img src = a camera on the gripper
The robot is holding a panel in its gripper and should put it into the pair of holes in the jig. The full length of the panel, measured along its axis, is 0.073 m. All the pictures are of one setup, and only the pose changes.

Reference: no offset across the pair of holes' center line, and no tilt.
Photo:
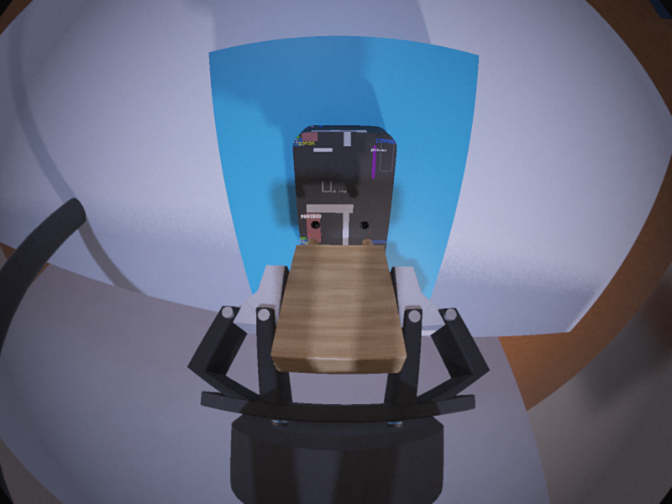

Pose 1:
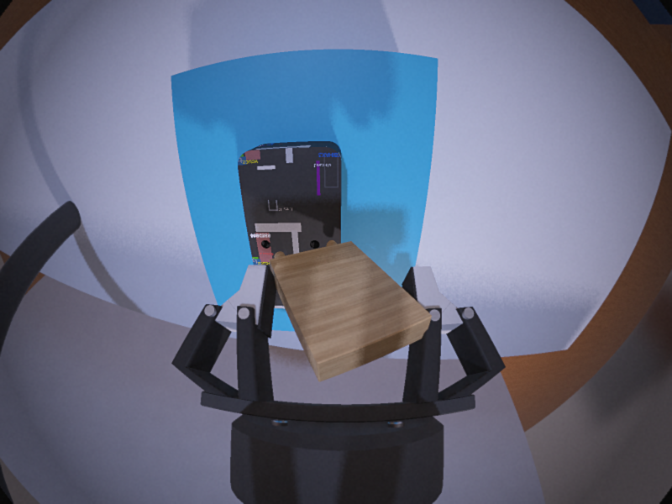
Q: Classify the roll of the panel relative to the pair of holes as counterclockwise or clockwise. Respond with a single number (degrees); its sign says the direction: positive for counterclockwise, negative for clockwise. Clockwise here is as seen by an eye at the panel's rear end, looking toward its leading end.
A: 0

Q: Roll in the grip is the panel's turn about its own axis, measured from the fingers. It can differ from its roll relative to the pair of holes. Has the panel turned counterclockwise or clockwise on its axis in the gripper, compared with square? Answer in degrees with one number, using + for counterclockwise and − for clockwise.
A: 0

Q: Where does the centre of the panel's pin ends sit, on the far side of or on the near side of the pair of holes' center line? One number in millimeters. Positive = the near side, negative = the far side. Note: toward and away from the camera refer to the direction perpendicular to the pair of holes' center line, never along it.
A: +6

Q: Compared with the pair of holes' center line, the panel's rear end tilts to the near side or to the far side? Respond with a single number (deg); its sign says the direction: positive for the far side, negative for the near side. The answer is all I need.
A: -10
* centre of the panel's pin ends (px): [305, 249]
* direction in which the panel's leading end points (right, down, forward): [-0.42, -0.45, 0.79]
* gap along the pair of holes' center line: 10 mm

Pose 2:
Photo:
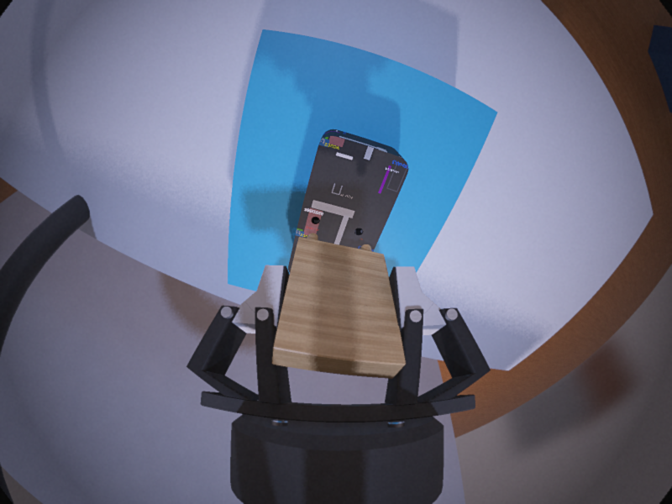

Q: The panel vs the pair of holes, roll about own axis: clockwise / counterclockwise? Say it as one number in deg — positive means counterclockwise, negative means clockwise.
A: +3

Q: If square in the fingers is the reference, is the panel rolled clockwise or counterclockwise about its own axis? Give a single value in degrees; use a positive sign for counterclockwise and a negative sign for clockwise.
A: -13

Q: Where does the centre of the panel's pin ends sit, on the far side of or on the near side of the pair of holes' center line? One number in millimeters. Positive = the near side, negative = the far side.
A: +7

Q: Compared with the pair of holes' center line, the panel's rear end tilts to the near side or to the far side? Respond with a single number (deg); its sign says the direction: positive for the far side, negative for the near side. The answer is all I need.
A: 0
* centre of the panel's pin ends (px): [339, 242]
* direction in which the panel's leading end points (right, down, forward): [0.02, -0.58, 0.81]
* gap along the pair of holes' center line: 29 mm

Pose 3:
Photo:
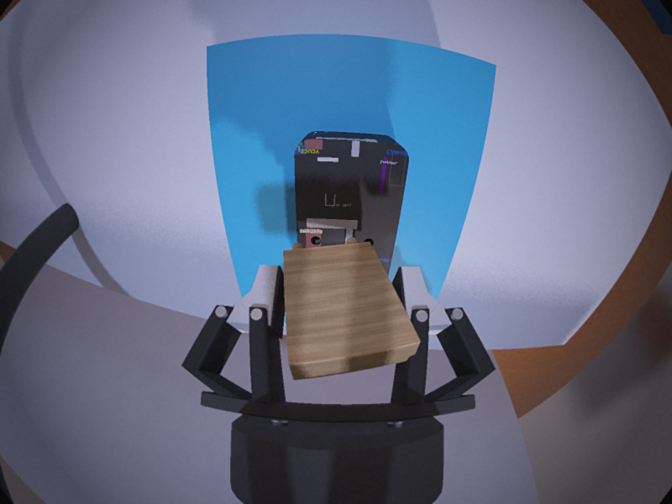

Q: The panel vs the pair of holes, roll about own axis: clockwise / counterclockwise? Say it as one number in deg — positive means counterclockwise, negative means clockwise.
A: +2

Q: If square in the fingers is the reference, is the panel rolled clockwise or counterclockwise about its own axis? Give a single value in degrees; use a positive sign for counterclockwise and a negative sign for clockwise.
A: 0

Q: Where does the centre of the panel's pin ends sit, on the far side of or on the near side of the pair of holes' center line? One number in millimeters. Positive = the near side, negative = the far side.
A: +1
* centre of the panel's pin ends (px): [324, 243]
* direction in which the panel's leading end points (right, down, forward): [-0.18, -0.56, 0.81]
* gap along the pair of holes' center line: 4 mm

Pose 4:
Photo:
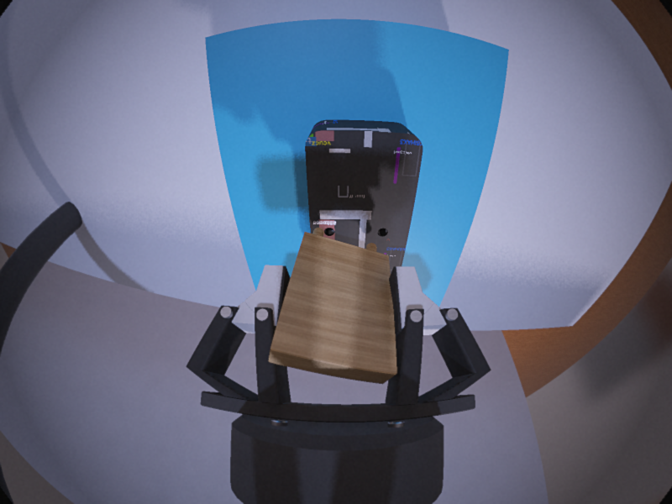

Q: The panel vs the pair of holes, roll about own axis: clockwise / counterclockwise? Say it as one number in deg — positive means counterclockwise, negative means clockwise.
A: -16

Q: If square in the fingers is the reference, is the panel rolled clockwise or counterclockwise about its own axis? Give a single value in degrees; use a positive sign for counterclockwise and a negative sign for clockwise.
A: -16

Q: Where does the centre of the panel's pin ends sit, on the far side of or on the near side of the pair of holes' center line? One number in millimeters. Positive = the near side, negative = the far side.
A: 0

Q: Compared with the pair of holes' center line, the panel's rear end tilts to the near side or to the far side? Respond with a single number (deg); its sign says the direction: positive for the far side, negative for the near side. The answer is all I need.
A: 0
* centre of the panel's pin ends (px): [345, 238]
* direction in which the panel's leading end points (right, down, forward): [0.09, -0.64, 0.76]
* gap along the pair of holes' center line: 5 mm

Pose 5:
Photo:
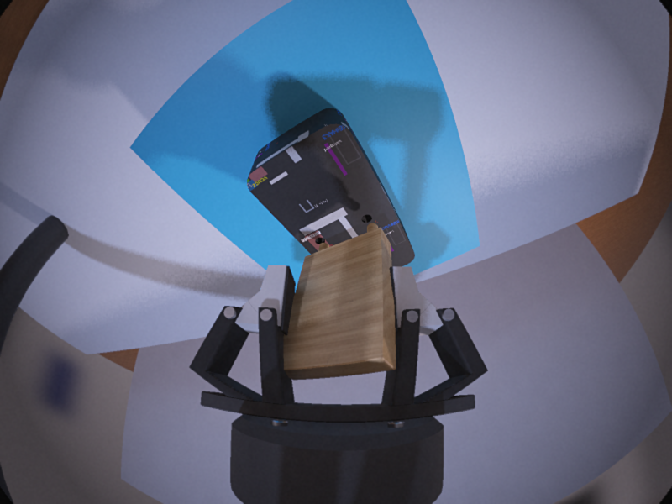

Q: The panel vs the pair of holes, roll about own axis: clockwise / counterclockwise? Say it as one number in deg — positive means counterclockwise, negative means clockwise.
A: +2

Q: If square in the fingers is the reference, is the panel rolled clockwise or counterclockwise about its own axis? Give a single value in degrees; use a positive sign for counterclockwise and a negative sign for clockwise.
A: +31

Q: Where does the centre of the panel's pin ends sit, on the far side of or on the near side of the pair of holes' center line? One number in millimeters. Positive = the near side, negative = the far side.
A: +1

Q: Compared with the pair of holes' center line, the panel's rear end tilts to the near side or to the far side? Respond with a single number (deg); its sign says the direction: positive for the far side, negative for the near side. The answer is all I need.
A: -5
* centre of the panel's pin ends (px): [347, 236]
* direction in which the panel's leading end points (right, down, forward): [0.11, -0.68, 0.73]
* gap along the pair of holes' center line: 7 mm
